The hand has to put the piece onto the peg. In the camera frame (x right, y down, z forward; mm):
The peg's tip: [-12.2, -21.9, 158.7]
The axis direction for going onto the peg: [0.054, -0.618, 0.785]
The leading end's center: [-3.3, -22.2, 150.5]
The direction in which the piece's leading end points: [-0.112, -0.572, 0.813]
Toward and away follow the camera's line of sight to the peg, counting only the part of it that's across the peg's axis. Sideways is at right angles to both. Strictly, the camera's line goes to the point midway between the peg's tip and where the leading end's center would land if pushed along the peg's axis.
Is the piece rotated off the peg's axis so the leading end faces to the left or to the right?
Left
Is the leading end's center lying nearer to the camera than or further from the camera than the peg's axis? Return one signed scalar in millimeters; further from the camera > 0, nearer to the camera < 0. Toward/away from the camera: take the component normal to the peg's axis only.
-7
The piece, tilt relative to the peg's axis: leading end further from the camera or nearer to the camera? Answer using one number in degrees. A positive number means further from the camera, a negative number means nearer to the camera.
5
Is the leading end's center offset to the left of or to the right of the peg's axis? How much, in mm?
8 mm right
